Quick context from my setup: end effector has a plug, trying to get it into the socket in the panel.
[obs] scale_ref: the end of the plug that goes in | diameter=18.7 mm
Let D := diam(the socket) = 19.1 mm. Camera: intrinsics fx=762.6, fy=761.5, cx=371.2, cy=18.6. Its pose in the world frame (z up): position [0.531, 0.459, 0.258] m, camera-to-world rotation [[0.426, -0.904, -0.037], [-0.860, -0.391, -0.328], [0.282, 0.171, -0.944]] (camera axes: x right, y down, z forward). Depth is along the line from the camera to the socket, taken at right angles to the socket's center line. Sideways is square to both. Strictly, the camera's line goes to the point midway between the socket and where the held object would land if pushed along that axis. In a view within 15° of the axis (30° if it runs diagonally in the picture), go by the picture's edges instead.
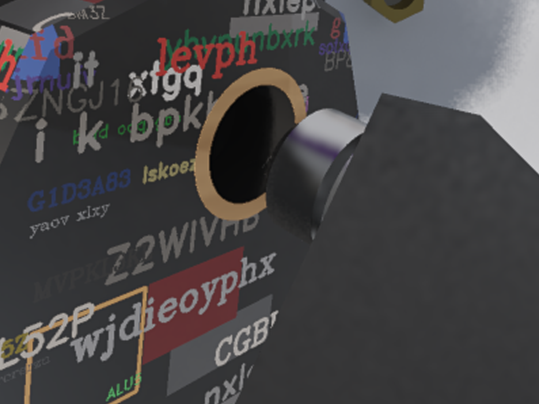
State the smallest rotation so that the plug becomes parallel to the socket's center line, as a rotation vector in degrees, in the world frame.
[-1, 5, 4]
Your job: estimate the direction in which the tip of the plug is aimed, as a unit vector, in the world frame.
[-0.10, 0.61, -0.79]
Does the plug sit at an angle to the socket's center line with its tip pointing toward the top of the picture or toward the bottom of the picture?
up
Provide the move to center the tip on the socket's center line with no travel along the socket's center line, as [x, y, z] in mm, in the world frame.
[0.2, 0.0, 0.0]
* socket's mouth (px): (254,144)
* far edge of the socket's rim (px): (289,157)
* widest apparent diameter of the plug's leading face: 89 px
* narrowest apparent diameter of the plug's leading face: 49 px
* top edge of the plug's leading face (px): (316,121)
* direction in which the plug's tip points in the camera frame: [-0.79, -0.28, 0.55]
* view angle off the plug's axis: 56.0 degrees
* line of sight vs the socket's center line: 50.4 degrees
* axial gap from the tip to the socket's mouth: 8.8 mm
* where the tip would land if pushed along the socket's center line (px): (254,145)
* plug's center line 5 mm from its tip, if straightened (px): (323,170)
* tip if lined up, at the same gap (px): (297,160)
